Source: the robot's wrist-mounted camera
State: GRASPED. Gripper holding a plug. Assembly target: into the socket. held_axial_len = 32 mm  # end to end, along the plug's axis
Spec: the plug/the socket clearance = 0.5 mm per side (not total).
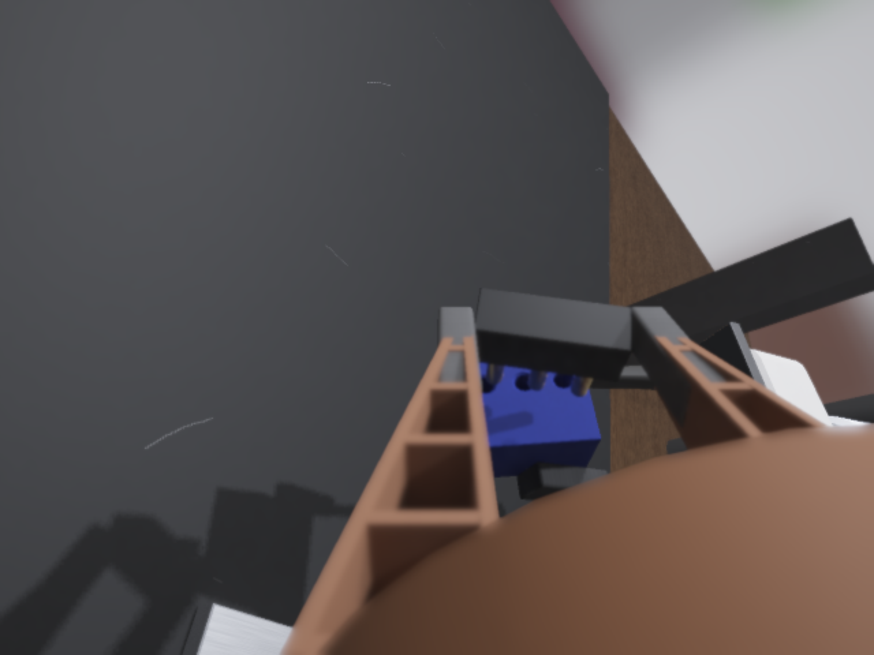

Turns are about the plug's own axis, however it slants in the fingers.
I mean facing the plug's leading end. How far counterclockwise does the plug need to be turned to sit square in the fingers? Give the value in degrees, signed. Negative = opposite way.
-9

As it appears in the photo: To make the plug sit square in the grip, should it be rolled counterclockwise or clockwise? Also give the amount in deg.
counterclockwise, 9°
